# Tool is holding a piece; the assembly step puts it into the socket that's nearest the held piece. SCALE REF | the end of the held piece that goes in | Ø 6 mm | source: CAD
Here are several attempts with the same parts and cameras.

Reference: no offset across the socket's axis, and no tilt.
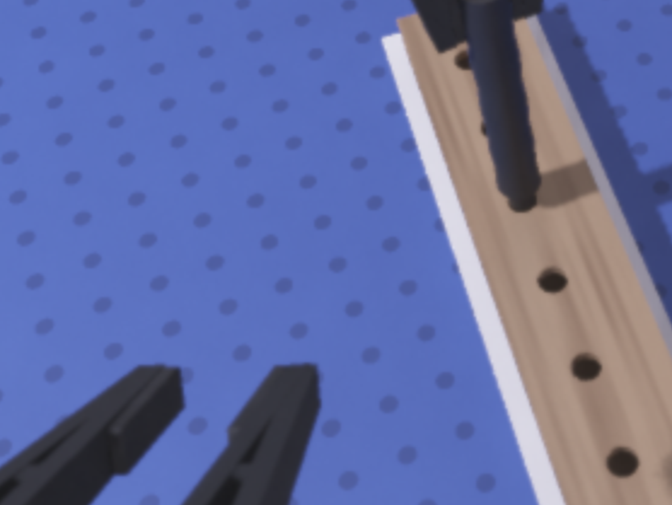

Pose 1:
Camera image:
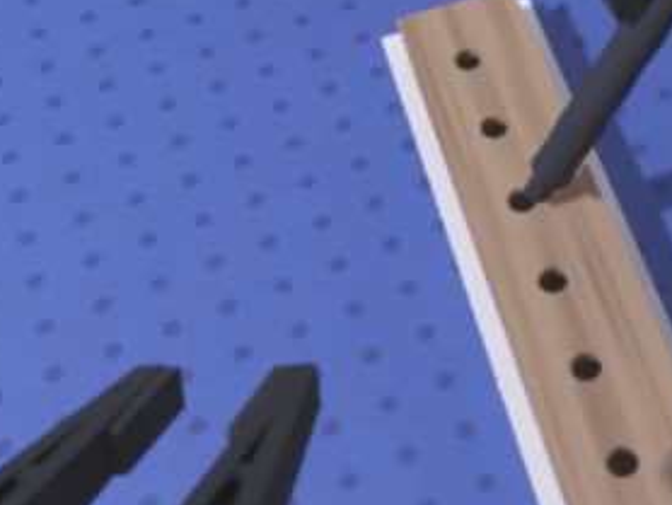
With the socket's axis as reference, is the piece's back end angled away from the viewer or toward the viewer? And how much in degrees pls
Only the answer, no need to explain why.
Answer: 7 degrees away

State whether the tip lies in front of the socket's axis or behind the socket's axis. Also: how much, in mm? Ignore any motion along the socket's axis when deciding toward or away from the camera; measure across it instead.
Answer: 1.1 mm in front

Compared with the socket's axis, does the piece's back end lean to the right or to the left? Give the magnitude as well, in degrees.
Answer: 32 degrees right

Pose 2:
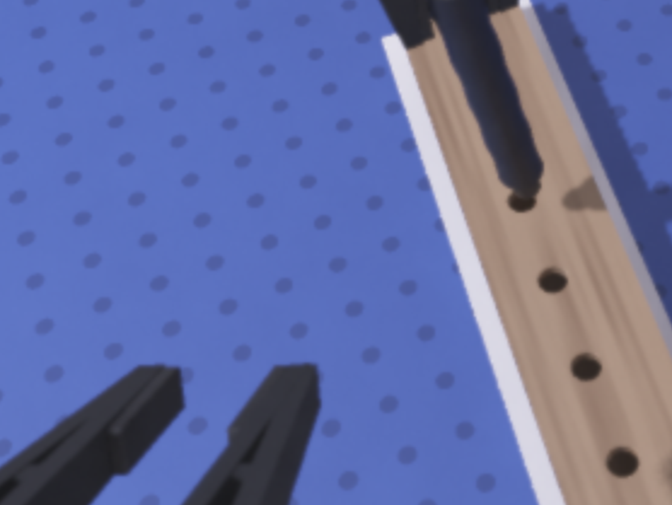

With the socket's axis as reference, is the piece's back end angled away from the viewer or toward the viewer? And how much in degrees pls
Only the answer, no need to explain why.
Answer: 2 degrees toward

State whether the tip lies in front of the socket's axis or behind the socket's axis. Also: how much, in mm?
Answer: 4.5 mm in front

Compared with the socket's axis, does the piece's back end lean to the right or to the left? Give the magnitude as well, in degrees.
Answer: 6 degrees left

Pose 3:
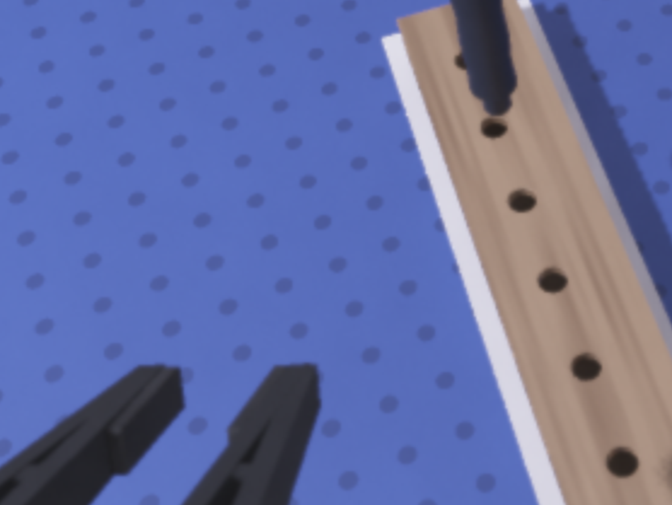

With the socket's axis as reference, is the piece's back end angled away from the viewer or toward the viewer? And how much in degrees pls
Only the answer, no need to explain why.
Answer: 0 degrees

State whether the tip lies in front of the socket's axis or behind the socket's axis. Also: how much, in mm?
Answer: 4.4 mm behind

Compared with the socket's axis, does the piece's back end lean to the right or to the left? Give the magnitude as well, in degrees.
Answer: 0 degrees

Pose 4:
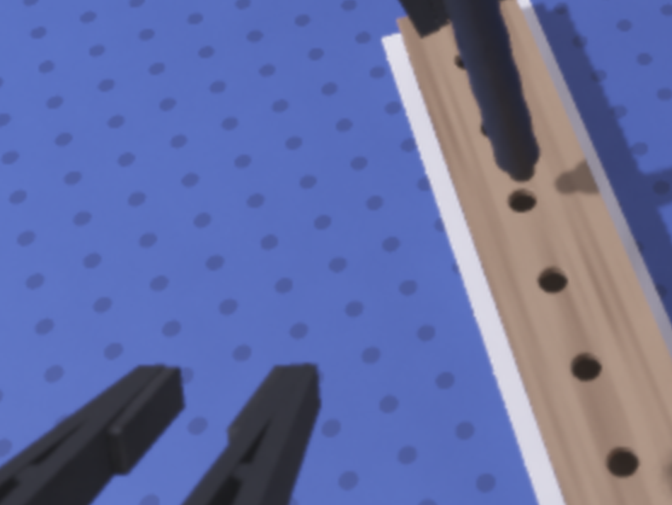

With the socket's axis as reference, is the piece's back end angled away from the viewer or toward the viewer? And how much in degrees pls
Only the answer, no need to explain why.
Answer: 5 degrees toward

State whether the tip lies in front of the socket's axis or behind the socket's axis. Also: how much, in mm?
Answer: 0.4 mm behind

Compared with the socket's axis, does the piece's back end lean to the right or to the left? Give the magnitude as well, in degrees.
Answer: 3 degrees left

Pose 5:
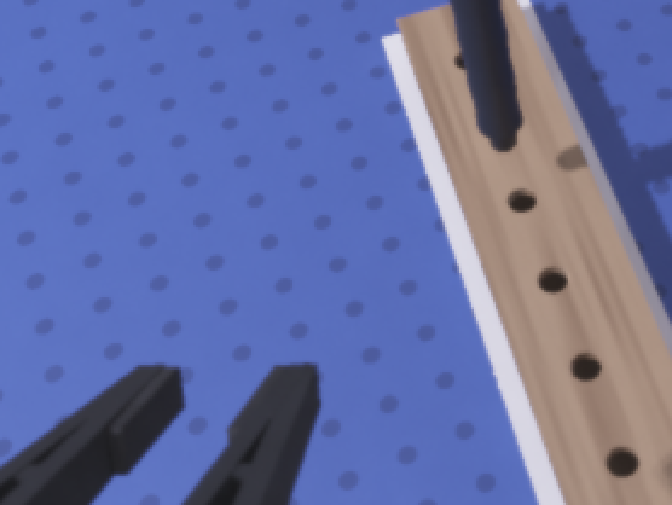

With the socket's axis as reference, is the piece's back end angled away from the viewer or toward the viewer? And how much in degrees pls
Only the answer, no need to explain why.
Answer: 0 degrees

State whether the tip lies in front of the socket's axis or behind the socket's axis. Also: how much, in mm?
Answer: 5.6 mm behind

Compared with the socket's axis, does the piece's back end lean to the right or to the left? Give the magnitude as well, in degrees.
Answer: 0 degrees
